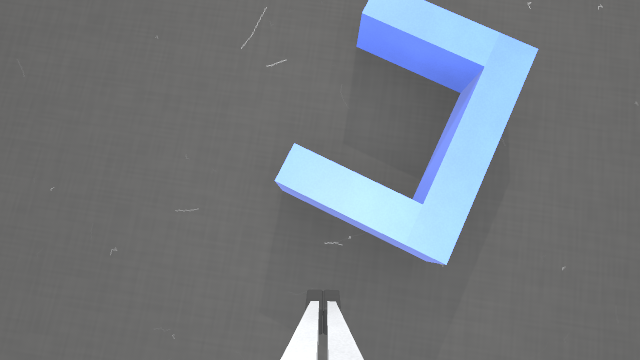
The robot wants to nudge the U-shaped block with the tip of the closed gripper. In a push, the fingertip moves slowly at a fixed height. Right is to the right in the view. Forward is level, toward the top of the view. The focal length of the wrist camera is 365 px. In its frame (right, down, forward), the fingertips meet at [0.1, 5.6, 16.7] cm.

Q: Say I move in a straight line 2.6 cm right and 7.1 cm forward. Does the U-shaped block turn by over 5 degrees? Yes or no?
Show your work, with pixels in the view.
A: The push goes from [323, 301] to [376, 150].
In the view, it goes mostly up.
The center of mass is at [420, 131]. Projected to the push's height, it's at [424, 128].
The push's line passes left of the center of mass.
Pushing up, left of the center of mass, turns it clockwise.
Answer: Yes
